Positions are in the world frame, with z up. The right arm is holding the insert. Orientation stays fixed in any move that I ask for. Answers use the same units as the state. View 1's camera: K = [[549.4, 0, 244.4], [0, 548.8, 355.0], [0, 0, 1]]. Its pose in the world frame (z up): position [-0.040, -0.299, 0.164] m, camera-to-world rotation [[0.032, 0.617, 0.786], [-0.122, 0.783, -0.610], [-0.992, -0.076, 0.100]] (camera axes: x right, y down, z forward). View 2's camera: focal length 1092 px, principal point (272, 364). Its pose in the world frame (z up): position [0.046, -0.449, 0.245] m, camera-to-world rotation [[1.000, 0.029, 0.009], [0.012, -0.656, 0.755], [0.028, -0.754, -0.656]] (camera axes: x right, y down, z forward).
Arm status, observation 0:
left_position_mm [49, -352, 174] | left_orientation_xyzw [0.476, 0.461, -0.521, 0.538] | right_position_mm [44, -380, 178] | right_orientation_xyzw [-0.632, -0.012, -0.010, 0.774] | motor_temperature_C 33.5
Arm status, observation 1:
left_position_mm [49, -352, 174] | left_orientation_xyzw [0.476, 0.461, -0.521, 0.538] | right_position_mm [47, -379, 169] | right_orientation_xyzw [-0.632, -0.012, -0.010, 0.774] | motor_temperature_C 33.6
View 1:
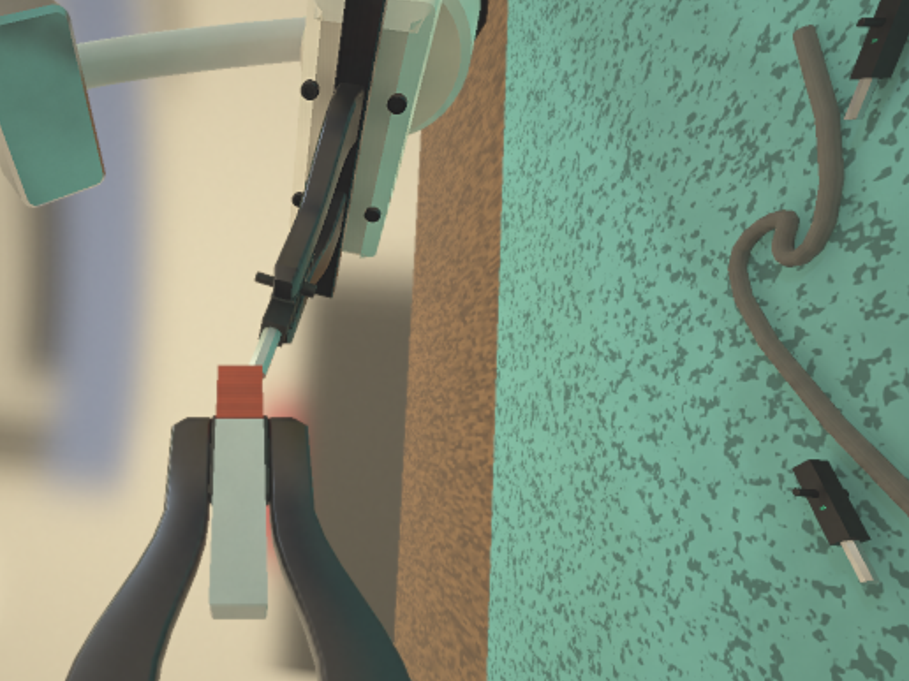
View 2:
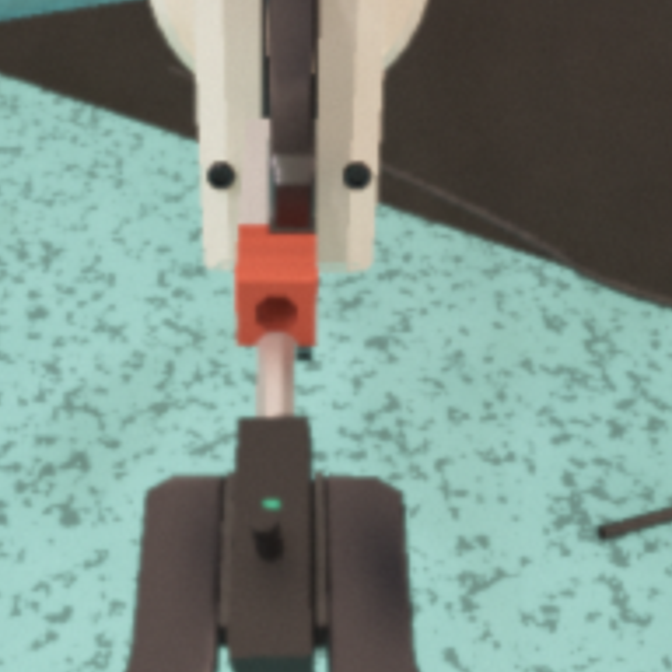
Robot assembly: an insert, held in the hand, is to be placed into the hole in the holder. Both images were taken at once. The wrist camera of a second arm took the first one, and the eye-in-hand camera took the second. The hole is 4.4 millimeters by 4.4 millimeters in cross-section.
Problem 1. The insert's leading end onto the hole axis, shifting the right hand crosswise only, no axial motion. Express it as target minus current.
[0, 0, 3]
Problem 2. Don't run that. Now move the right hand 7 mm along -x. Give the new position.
[40, -379, 169]
